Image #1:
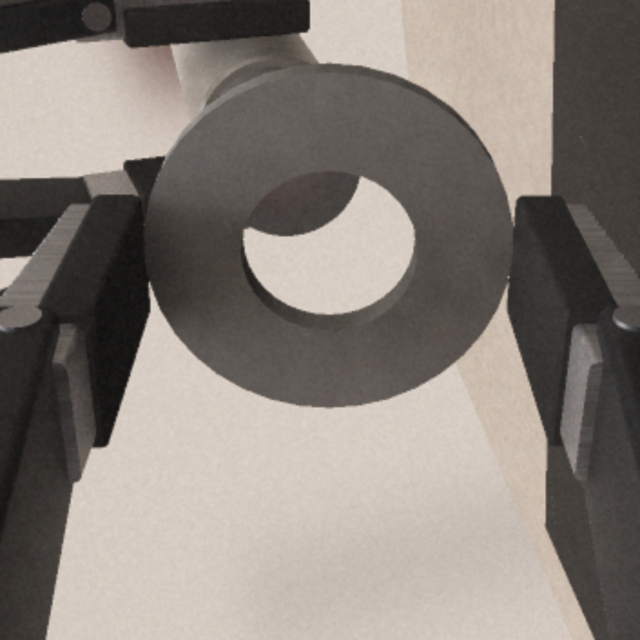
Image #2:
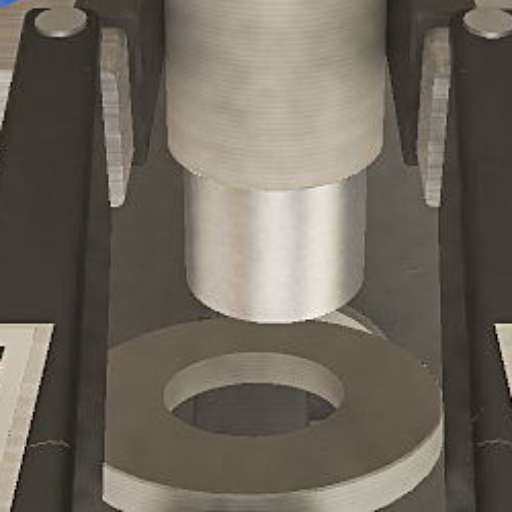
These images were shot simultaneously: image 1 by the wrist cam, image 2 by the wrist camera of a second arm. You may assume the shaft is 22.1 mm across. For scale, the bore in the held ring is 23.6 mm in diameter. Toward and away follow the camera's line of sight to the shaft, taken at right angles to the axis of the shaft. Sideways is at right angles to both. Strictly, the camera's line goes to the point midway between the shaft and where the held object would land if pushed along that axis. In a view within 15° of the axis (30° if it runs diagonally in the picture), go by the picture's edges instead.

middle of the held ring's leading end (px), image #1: [329, 239]
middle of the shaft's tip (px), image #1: [290, 170]
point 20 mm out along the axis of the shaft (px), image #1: [315, 224]
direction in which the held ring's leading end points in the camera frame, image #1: [-0.02, -0.46, 0.89]
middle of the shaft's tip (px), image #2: [275, 270]
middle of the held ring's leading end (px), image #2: [253, 391]
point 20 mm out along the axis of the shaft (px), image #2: [274, 404]
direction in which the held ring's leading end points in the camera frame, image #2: [0.00, -0.99, -0.11]
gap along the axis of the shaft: 19.5 mm
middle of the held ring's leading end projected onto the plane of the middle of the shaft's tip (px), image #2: [253, 261]
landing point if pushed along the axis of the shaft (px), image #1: [303, 185]
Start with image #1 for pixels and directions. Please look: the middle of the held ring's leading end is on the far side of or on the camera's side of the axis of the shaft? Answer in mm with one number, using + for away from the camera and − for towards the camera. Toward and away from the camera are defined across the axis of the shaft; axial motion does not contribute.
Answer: 3.3
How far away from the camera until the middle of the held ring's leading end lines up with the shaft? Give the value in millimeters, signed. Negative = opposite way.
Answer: -3.3
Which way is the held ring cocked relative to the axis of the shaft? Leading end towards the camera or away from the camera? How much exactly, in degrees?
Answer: 5° away
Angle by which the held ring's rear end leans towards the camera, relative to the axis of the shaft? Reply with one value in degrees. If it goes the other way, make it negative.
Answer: 5
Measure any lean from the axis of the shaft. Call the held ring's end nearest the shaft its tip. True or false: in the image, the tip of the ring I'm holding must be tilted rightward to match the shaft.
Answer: False
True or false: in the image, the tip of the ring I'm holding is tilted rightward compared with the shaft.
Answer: True
